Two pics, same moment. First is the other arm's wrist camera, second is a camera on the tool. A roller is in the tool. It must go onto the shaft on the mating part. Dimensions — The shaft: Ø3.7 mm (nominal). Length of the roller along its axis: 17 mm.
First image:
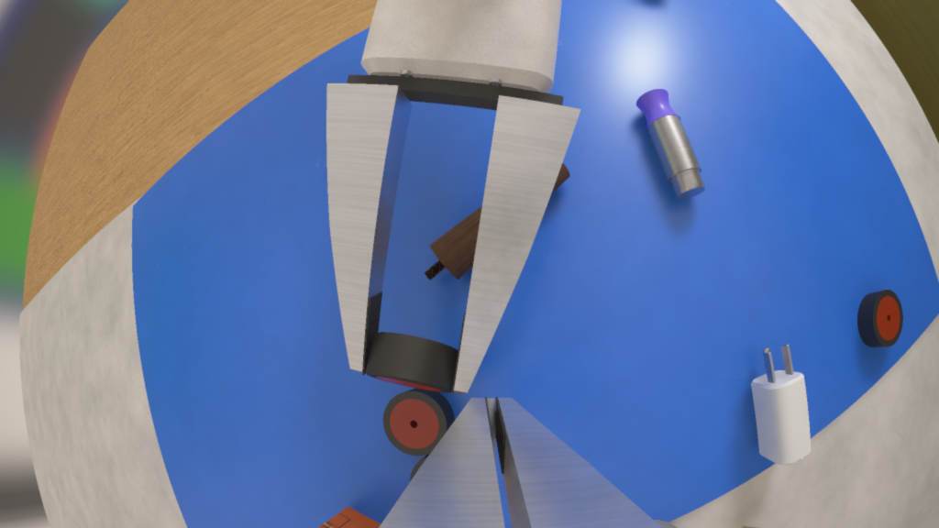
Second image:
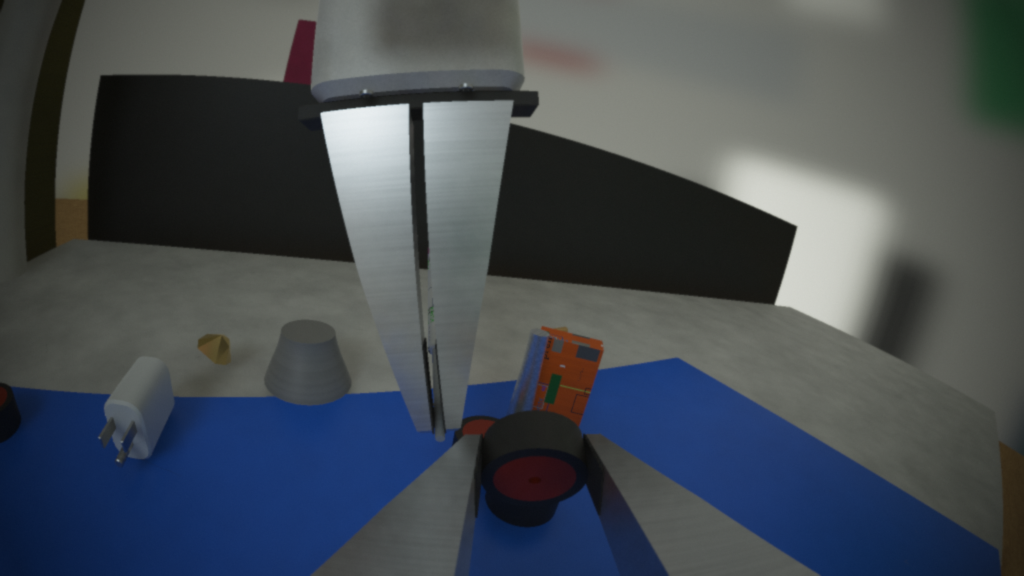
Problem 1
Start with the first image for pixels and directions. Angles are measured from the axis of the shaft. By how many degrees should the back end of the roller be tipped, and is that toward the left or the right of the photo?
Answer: 9°, toward the left.
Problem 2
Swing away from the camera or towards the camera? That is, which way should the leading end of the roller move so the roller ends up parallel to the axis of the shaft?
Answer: towards
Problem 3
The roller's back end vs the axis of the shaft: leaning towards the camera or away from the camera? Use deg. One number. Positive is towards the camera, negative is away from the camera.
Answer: +3
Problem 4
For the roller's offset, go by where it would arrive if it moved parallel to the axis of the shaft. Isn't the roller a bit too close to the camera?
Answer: No
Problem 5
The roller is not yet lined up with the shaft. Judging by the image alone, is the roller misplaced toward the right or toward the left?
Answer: Toward the left
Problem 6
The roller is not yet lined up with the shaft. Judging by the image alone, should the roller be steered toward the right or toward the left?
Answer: Toward the right
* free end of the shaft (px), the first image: (490, 398)
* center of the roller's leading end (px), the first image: (408, 384)
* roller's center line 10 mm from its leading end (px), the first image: (413, 361)
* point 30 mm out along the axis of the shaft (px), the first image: (489, 328)
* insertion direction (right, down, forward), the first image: [0.00, 0.90, -0.43]
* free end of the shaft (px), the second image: (440, 438)
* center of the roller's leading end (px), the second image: (532, 442)
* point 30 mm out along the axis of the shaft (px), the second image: (445, 509)
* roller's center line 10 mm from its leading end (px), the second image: (533, 463)
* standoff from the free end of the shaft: 0.5 cm
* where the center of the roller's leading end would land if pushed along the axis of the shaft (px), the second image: (529, 431)
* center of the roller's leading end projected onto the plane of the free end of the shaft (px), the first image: (408, 397)
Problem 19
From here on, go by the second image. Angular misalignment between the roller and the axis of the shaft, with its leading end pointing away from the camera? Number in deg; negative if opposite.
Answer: +3
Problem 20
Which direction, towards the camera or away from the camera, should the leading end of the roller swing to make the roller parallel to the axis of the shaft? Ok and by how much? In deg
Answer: 3 degrees towards
